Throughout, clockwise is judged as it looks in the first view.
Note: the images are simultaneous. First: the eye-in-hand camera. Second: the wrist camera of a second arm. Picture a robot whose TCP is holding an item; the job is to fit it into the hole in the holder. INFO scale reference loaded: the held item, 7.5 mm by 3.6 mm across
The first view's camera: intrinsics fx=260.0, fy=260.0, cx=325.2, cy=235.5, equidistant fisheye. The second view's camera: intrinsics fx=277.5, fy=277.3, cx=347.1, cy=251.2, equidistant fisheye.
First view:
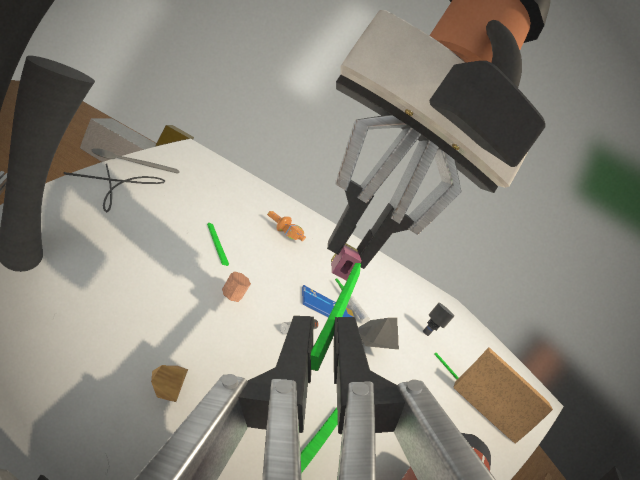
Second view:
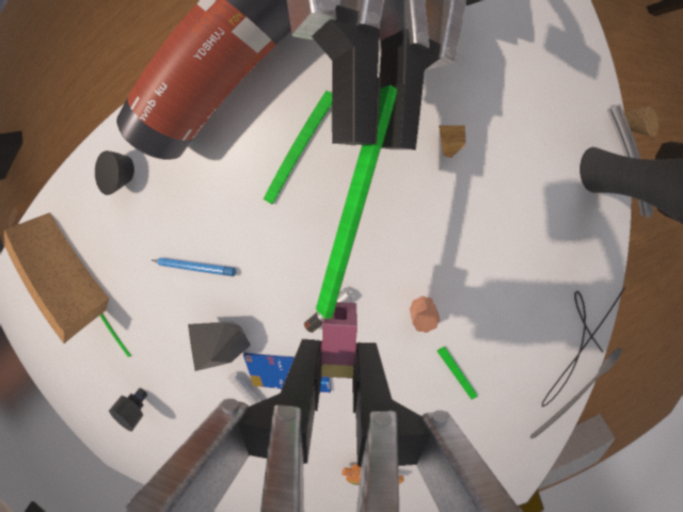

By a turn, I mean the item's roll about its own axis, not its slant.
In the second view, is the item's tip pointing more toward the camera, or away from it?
away
